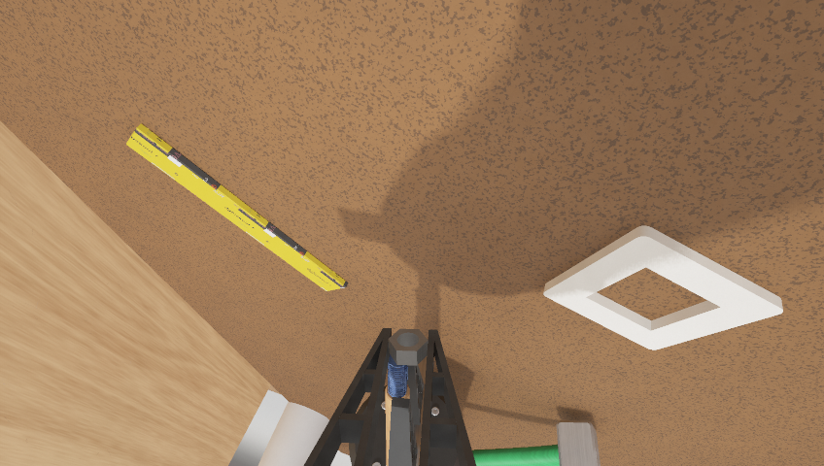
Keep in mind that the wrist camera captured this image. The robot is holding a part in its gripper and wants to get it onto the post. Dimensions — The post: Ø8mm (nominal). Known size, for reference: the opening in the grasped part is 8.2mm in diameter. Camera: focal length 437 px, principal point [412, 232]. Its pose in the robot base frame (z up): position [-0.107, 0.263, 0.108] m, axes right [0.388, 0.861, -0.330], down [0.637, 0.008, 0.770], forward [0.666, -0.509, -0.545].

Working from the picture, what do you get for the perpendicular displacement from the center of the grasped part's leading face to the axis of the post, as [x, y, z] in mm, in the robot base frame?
[-1.6, -3.5, 1.0]
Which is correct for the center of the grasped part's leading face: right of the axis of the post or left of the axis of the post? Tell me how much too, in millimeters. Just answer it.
4 mm right
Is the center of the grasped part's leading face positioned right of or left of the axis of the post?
Right
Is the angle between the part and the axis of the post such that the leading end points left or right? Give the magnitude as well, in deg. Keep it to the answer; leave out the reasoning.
3° right
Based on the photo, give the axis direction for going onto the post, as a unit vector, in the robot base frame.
[0.90, -0.34, 0.26]
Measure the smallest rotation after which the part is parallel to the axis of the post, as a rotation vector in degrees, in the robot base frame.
[6, 12, -7]
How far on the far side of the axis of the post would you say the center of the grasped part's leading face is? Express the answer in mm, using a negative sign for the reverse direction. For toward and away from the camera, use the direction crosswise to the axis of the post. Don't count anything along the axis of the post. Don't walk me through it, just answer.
0
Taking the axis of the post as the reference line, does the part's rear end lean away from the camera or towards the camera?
Away
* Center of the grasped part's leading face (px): [408, 354]
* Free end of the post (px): [397, 358]
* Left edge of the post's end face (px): [387, 358]
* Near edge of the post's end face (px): [397, 367]
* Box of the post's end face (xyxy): [387, 350, 407, 367]
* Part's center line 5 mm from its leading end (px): [408, 343]
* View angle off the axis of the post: 35°
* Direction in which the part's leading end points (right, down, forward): [0.02, 0.91, 0.41]
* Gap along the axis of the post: 3 mm
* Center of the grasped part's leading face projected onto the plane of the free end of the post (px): [408, 359]
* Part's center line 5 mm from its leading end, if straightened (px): [408, 346]
